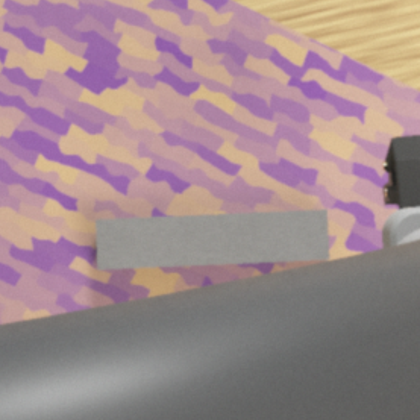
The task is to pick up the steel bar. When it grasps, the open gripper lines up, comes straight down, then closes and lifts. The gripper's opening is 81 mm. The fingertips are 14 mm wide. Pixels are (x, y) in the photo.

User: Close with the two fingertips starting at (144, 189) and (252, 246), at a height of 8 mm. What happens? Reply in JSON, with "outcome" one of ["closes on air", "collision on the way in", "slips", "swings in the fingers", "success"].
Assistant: {"outcome": "collision on the way in"}
